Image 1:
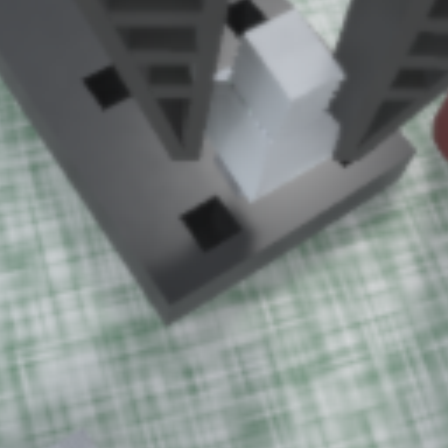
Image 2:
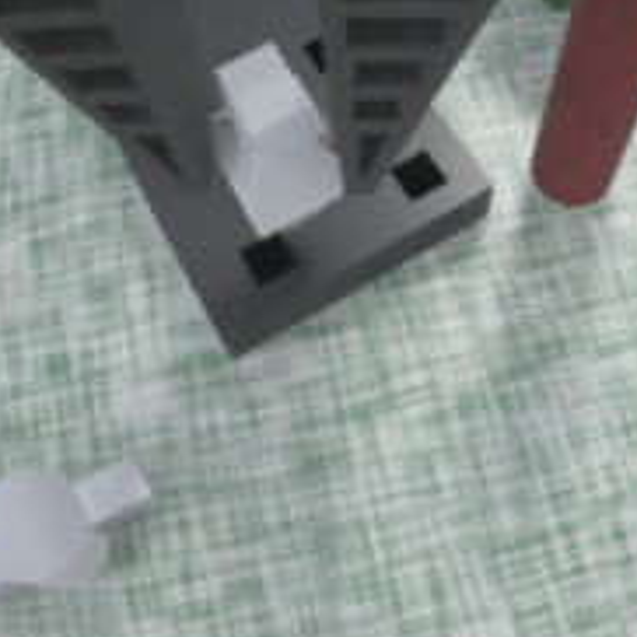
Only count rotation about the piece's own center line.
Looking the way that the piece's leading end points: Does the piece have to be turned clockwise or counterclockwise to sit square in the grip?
clockwise
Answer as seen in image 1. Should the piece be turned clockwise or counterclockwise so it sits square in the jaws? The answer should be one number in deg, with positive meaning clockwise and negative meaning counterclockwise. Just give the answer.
30.3
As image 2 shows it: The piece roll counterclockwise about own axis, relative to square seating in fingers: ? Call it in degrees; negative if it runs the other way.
30.3
